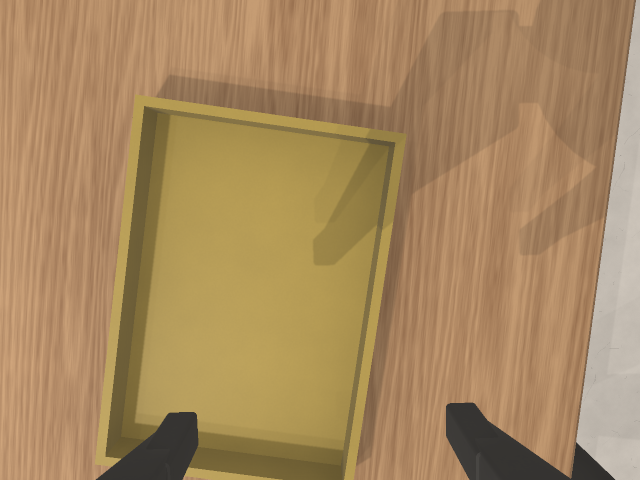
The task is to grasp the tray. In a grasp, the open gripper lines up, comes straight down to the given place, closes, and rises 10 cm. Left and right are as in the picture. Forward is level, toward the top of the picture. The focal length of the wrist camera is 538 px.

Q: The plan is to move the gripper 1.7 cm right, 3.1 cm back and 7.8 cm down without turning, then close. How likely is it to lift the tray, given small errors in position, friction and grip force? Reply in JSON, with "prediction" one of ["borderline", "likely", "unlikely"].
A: {"prediction": "likely"}

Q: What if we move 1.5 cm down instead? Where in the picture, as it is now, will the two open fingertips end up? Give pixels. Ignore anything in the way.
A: (208, 407) and (433, 400)

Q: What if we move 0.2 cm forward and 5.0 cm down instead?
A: (226, 366) and (413, 360)
